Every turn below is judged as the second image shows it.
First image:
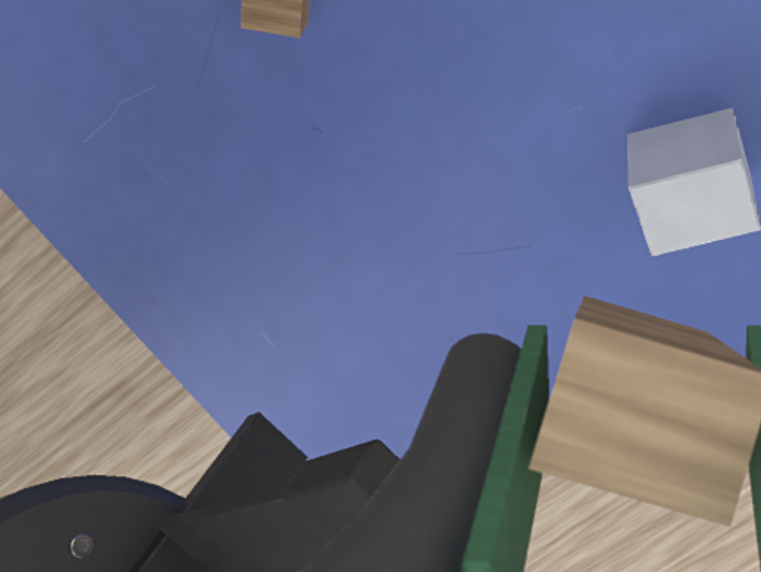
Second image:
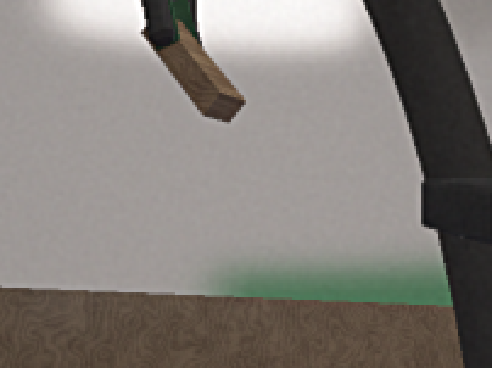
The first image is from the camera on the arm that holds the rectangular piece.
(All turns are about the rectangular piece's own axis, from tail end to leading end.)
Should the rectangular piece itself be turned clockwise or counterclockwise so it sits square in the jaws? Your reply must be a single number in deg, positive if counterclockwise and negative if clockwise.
-17
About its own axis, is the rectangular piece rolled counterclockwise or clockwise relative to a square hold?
Counterclockwise
